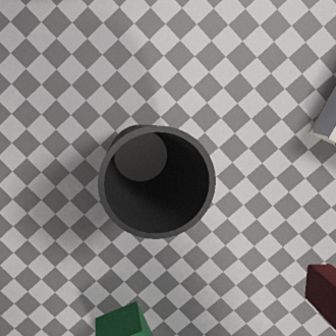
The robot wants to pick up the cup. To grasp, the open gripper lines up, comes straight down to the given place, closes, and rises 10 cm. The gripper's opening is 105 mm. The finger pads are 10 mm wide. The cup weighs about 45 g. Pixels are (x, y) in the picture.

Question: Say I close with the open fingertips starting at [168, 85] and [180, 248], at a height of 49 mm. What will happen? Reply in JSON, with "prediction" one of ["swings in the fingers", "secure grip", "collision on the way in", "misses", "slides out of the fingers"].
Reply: {"prediction": "secure grip"}
